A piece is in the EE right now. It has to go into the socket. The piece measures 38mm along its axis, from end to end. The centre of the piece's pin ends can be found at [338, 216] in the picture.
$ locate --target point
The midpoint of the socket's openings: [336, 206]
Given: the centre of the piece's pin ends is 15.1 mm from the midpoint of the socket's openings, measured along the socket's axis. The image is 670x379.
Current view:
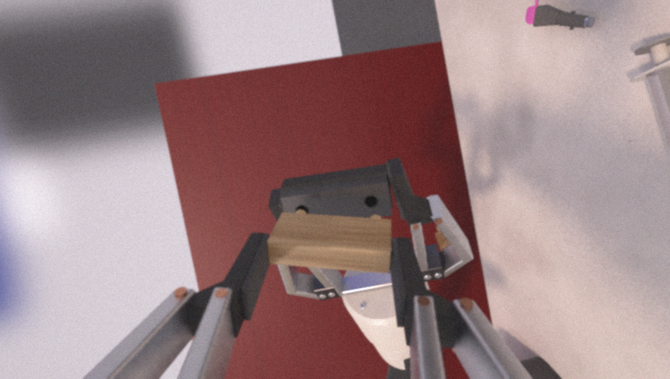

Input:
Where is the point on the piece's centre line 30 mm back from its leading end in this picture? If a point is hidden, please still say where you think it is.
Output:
[330, 247]
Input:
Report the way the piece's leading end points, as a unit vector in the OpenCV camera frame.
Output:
[0.13, -0.44, 0.89]
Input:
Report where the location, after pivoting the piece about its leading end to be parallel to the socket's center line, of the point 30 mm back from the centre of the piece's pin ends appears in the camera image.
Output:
[334, 247]
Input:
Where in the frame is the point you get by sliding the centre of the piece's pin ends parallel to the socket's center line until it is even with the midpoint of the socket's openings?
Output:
[339, 203]
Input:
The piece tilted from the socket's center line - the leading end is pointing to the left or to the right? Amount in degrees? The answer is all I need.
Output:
Right, 4°
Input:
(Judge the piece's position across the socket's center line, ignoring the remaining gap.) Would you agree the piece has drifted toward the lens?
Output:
Yes
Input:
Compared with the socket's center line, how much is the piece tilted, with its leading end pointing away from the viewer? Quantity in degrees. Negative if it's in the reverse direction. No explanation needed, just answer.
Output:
-1
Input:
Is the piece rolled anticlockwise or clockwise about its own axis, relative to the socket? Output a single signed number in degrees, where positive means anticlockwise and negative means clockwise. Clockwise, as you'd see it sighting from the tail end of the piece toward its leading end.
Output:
-11
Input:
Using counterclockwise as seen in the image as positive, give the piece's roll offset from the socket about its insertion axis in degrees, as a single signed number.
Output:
-11
